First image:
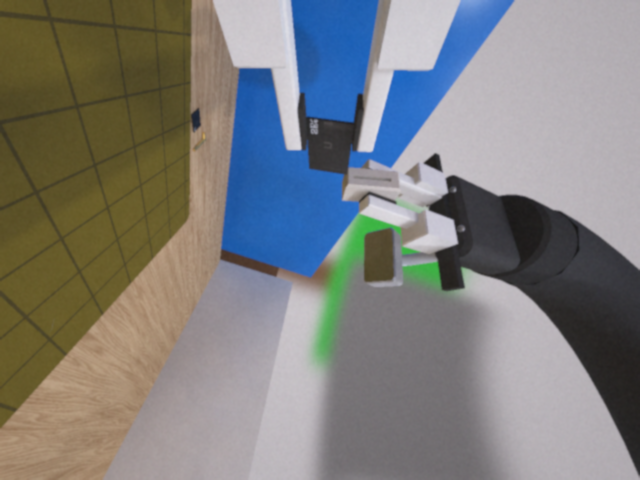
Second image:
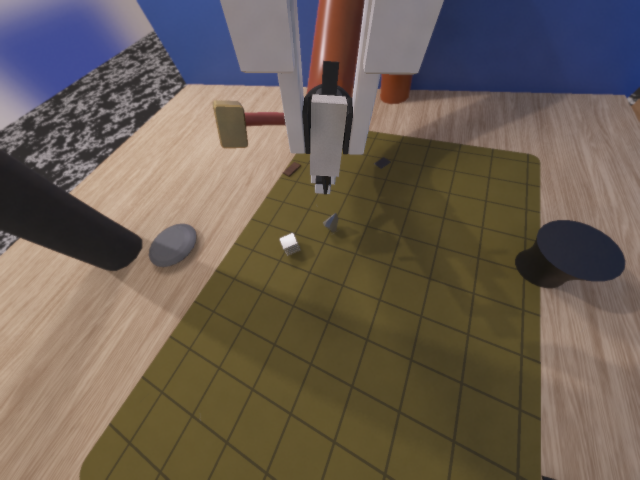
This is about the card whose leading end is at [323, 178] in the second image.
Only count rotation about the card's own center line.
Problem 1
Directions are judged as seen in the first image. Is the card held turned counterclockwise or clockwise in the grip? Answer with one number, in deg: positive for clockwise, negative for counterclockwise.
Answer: 10

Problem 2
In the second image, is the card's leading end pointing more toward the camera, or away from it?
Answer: Toward

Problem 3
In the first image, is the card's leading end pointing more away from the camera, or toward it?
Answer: Away

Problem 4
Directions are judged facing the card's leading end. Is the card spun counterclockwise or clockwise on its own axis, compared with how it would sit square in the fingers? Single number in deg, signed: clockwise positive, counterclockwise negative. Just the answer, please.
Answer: -10

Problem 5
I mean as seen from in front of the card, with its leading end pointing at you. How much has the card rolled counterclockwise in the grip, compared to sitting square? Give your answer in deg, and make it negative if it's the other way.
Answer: 10
